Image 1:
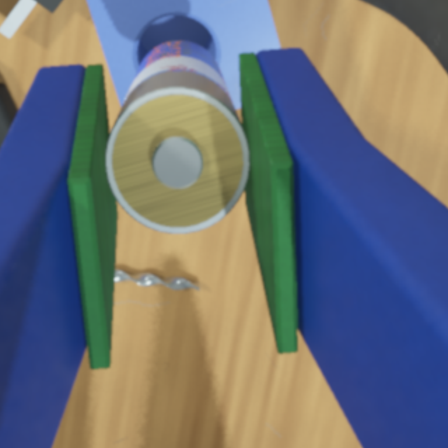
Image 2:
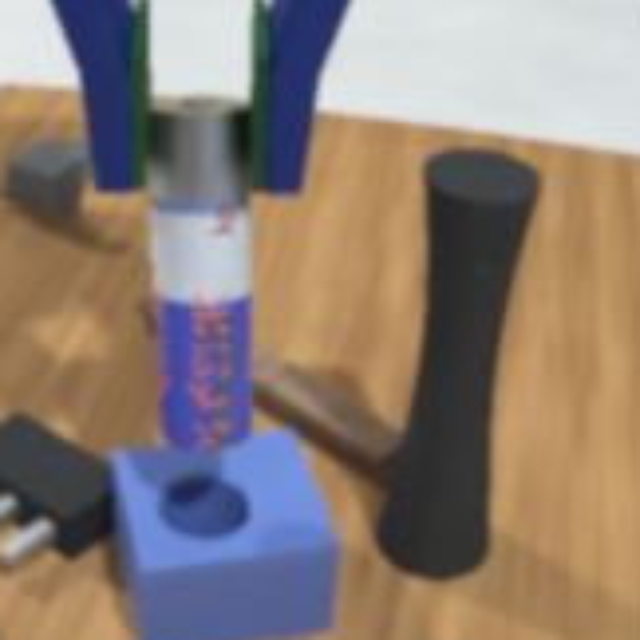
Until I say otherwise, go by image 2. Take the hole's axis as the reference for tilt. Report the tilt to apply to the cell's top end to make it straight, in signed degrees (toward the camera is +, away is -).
+13°

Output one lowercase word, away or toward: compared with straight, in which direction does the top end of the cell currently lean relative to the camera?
away
